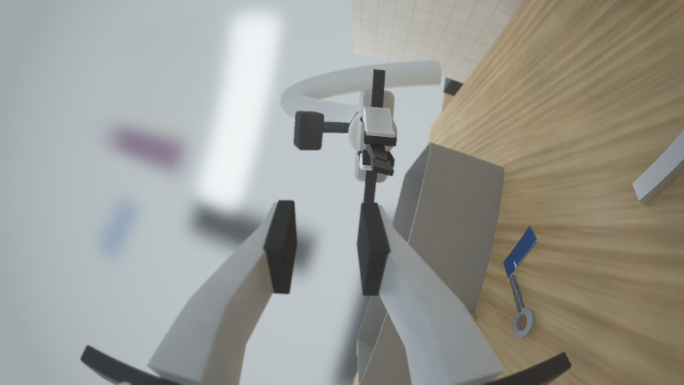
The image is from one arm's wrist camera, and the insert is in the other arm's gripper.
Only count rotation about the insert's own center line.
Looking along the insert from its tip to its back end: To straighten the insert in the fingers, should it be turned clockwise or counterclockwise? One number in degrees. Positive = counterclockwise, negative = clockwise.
10
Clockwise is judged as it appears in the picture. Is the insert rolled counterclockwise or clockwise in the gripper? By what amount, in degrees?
clockwise, 10 degrees
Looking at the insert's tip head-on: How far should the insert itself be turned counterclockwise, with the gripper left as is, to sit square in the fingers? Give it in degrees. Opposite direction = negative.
10
